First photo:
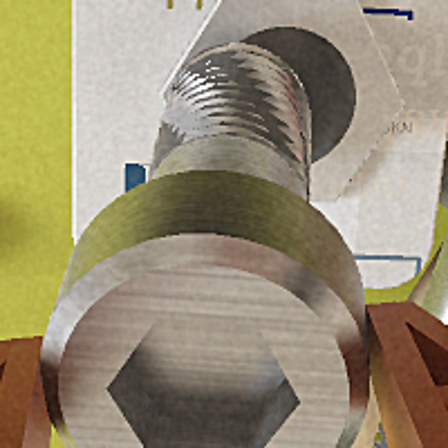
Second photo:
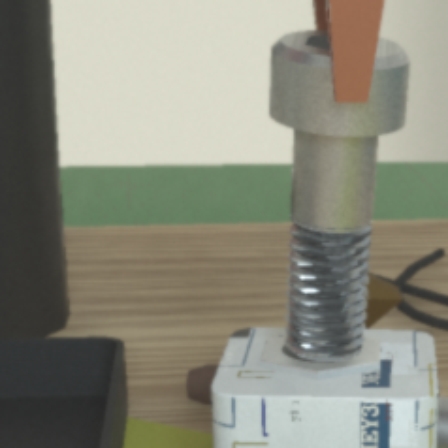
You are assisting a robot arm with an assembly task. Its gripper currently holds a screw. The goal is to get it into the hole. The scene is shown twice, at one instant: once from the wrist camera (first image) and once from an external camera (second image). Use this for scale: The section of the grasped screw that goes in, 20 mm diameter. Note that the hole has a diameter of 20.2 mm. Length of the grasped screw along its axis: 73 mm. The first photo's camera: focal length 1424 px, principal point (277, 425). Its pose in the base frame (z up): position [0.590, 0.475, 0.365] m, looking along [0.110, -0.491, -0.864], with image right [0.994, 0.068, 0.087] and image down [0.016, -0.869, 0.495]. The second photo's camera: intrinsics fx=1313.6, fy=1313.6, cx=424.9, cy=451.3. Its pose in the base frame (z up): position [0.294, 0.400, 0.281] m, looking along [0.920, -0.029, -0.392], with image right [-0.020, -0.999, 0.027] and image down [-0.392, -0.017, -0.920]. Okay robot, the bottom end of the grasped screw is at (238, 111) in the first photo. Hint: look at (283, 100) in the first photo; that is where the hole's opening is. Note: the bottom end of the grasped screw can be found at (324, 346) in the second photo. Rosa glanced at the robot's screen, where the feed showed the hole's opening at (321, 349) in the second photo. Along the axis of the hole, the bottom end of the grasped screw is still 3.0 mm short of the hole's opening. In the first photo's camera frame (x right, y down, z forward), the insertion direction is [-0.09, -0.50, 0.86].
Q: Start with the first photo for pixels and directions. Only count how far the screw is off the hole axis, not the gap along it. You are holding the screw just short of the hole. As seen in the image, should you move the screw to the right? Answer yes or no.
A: Yes
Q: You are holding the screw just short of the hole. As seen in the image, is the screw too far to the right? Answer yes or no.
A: No
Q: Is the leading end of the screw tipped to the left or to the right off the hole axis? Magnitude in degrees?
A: Right, 7°
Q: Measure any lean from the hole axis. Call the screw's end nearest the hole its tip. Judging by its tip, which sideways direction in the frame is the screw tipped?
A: Right
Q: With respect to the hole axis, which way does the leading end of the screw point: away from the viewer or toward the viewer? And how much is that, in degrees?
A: Toward, 1°
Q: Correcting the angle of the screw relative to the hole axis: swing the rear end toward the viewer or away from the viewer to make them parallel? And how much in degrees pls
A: Toward, 1°
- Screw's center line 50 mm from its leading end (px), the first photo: (217, 279)
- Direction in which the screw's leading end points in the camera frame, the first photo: [0.02, -0.54, 0.84]
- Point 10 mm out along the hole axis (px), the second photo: (321, 311)
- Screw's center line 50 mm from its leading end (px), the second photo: (335, 148)
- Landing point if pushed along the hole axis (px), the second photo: (324, 357)
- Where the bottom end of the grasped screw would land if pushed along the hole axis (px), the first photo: (236, 105)
